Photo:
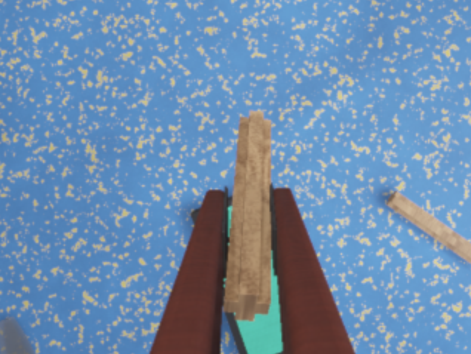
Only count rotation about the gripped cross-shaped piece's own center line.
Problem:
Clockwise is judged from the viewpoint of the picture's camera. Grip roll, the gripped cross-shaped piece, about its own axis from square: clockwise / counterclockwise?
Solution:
Clockwise
